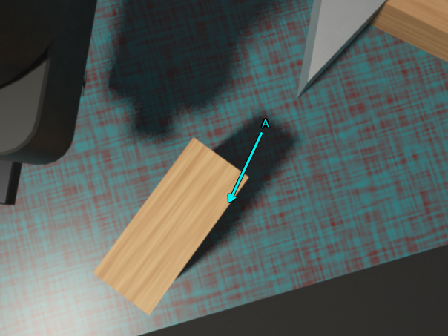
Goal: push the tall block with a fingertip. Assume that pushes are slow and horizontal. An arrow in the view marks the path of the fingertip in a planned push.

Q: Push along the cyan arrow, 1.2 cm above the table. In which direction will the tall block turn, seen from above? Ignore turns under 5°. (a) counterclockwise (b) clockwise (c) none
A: b
